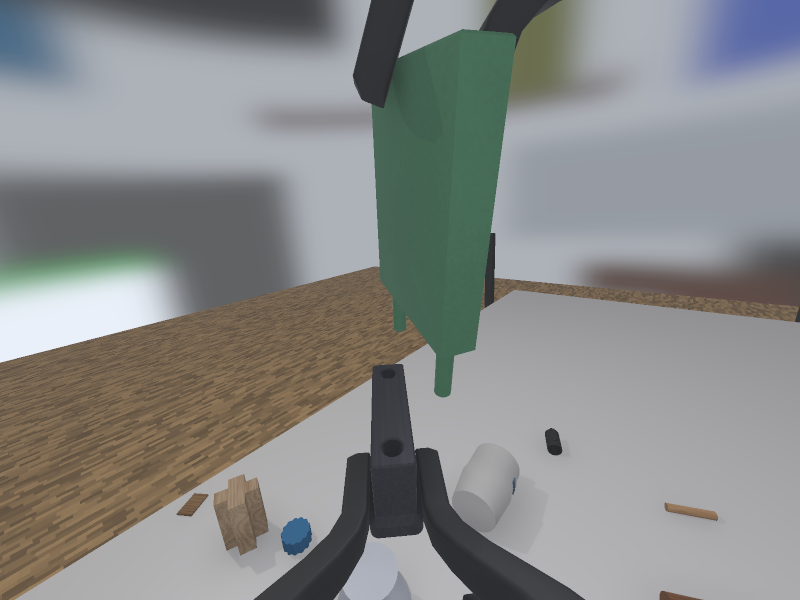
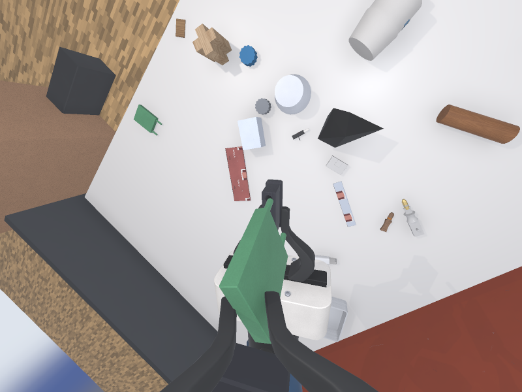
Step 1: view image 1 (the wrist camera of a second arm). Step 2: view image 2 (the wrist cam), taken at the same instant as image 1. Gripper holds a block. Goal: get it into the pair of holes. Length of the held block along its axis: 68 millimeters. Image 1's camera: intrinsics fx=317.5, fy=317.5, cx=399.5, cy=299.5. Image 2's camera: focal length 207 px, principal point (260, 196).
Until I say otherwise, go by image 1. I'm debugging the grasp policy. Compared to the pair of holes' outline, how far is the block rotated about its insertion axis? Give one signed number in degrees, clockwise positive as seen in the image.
-17°
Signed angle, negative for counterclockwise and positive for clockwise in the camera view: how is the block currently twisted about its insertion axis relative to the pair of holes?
-17°
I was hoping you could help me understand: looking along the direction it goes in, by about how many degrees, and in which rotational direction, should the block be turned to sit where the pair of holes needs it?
17° clockwise
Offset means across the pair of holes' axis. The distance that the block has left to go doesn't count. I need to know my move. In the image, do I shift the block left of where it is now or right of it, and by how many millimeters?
Left of it, 8.4 mm
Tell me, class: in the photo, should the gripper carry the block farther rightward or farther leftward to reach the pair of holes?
It should carry it farther leftward.
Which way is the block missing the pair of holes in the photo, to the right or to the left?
It's missing it to the right.
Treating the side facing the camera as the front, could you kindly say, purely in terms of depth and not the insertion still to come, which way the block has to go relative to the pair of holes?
Toward the front
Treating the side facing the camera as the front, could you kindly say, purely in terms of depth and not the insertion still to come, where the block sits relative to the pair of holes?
Behind it
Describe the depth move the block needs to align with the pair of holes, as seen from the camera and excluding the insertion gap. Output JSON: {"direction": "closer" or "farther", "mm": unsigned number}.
{"direction": "closer", "mm": 6.4}
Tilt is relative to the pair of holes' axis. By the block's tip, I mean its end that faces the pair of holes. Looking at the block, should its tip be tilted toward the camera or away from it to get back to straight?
toward
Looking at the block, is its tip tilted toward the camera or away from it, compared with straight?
away
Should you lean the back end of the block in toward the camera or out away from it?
away
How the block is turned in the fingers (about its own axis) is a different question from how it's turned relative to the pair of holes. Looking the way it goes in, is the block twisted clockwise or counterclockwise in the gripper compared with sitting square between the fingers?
It's twisted counterclockwise in the gripper.
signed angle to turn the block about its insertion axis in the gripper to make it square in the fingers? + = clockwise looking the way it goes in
+20°
